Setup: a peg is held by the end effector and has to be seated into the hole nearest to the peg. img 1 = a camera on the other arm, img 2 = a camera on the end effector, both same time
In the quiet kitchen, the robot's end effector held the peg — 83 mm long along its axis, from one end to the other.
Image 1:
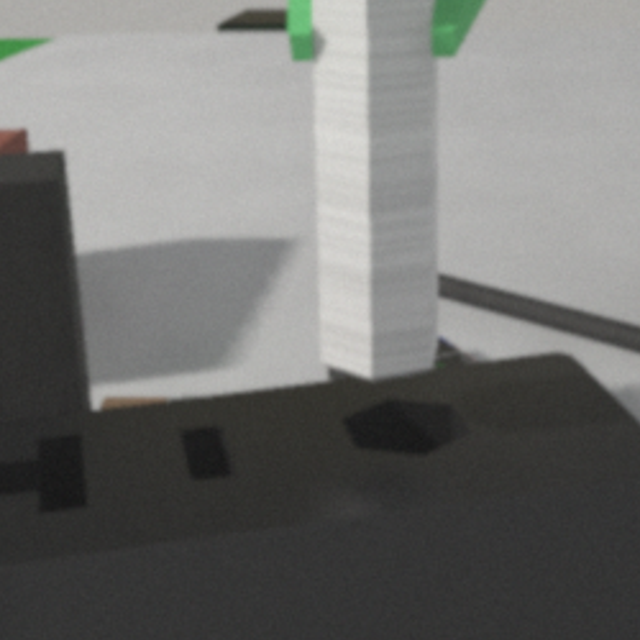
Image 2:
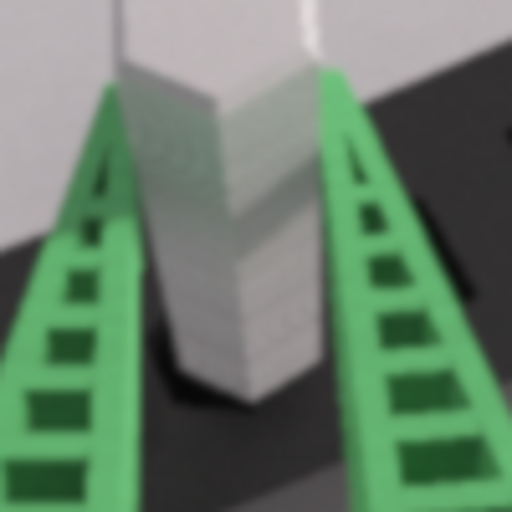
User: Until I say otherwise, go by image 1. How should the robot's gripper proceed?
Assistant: Twist the peg 22° counterclockwise, as seen from its top. Move the peg 0.4 cm right and 0.3 cm toward the camera. Then push it straight in.
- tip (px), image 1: (380, 358)
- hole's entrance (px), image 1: (405, 426)
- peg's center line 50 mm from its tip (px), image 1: (377, 71)
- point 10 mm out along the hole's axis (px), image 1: (403, 372)
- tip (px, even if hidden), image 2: (249, 331)
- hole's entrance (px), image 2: (220, 346)
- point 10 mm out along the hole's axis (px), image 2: (218, 322)
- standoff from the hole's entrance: 1.1 cm
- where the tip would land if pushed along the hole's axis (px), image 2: (249, 358)
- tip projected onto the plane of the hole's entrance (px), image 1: (382, 419)
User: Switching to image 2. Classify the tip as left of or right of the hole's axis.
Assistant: right
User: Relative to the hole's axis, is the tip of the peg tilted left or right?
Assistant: right
